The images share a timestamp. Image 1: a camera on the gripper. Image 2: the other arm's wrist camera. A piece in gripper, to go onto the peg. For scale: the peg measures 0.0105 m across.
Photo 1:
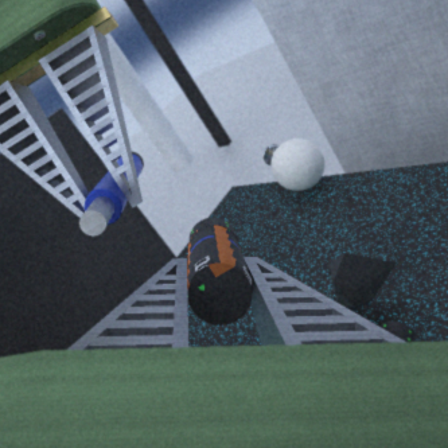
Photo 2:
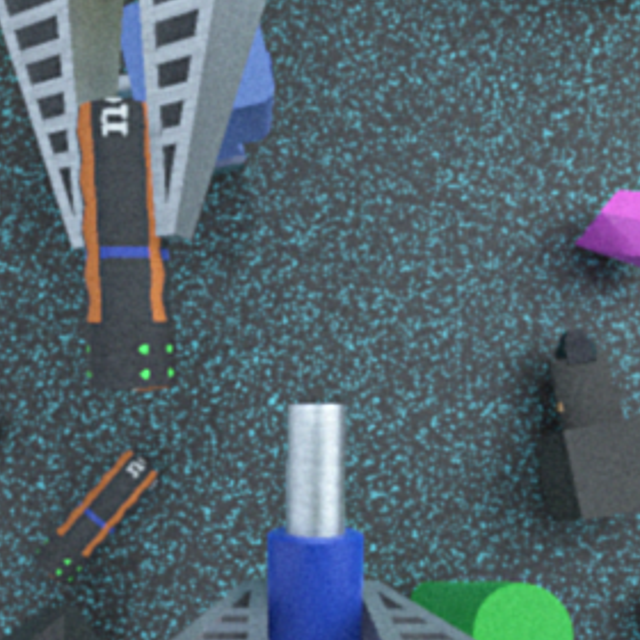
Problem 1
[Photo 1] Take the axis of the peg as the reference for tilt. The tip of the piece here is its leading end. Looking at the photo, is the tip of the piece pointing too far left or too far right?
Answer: It's pointing too far right.
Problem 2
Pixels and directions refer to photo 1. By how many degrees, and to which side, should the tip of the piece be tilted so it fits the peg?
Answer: 3° to the left
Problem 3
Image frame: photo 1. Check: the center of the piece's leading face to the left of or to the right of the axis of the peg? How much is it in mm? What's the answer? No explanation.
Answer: right, 48 mm
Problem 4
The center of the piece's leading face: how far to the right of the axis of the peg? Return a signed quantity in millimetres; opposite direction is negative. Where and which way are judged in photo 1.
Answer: 48
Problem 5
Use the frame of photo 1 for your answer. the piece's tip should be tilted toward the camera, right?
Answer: yes
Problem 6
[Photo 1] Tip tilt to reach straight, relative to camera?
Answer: 5° toward the camera.
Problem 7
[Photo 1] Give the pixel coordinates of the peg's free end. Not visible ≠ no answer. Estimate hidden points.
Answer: [92, 223]
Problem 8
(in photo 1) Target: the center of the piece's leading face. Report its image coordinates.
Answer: [212, 240]
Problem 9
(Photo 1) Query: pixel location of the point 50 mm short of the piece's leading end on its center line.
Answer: [218, 286]
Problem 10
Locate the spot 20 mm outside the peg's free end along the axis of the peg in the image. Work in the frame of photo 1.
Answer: [81, 241]
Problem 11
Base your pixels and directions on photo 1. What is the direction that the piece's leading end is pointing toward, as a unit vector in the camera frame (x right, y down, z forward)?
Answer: [0.02, -0.10, 0.99]
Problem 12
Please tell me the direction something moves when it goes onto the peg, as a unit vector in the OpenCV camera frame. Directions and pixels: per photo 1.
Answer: [-0.02, -0.20, 0.98]
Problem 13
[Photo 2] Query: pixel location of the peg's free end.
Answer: [316, 404]
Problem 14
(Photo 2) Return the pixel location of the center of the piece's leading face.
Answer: [133, 386]
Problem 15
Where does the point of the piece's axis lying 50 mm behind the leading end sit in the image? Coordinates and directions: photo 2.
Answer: [122, 142]
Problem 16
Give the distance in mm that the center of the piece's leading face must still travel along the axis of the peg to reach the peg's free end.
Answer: 4 mm
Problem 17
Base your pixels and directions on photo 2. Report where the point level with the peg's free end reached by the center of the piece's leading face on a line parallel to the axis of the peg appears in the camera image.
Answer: [133, 404]
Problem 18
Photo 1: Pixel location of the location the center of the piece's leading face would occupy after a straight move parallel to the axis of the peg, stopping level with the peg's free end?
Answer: [212, 237]
